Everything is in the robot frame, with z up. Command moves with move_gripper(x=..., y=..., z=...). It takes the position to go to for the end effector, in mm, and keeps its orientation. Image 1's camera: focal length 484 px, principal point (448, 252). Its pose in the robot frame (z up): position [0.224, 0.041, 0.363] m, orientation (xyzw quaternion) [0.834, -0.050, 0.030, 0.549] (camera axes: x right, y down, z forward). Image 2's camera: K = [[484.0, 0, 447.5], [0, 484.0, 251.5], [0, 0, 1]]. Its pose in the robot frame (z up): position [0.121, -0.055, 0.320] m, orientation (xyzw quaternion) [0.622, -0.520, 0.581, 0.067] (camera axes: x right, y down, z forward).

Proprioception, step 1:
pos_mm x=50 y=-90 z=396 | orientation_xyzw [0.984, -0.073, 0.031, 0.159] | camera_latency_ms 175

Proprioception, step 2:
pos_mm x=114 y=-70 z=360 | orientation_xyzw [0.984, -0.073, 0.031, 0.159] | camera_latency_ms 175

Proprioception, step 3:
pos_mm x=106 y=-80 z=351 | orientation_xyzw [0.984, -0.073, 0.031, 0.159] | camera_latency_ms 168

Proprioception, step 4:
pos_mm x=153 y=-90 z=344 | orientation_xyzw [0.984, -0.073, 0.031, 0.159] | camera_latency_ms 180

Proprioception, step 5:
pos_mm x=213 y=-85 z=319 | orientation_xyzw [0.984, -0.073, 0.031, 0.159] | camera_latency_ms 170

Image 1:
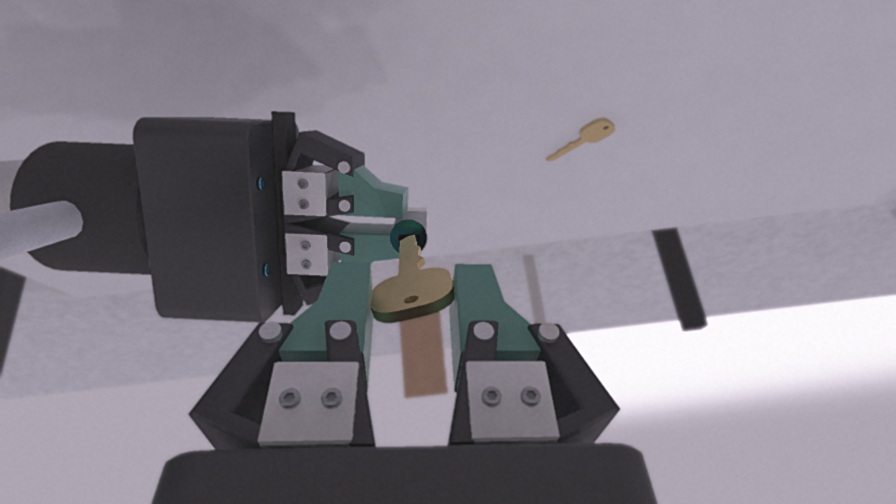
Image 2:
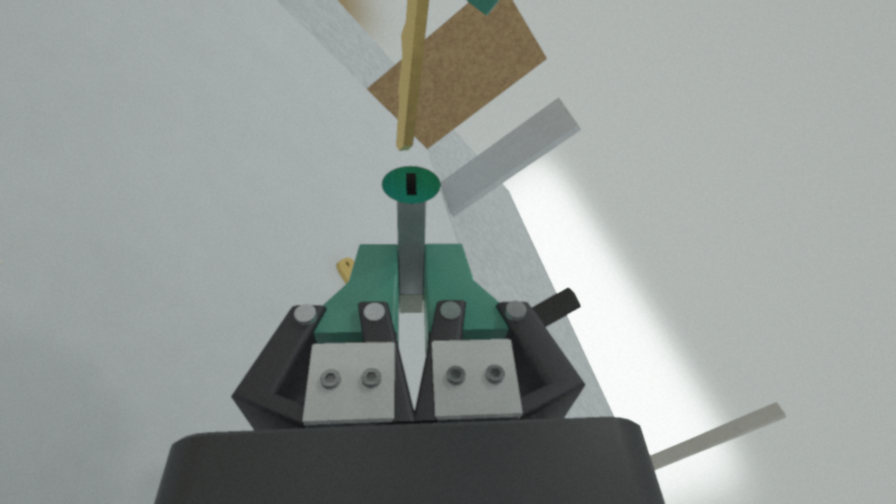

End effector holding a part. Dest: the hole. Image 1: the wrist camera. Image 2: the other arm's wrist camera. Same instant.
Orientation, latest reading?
[0.984, -0.073, 0.031, 0.159]
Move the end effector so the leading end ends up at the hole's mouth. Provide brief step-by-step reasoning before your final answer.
Now at x=213 y=-85 z=319
Move by x=-2 y=-8 z=-4
x: 213 - 2 = 211
y: -85 - 8 = -93
z: 319 - 4 = 315
So: move_gripper(x=211, y=-93, z=315)
